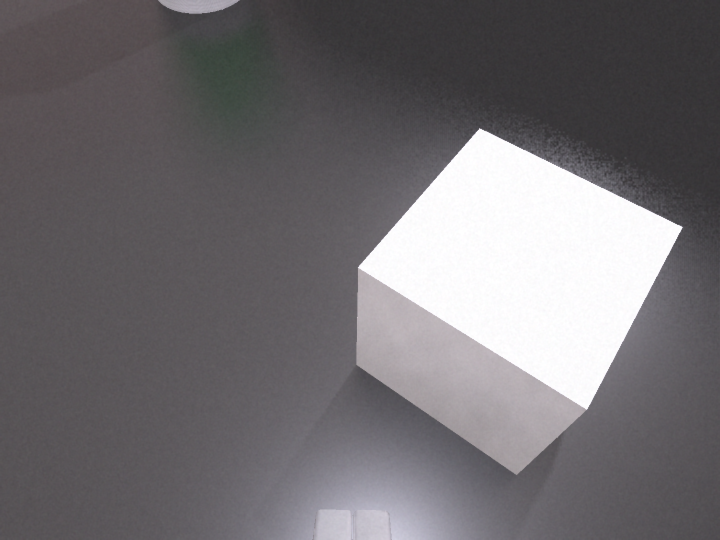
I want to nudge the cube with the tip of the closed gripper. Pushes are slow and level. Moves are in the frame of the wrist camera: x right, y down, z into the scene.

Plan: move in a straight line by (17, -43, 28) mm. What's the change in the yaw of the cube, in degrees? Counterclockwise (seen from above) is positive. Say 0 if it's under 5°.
-17

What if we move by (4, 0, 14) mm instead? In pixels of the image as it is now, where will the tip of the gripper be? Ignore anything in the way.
(369, 508)
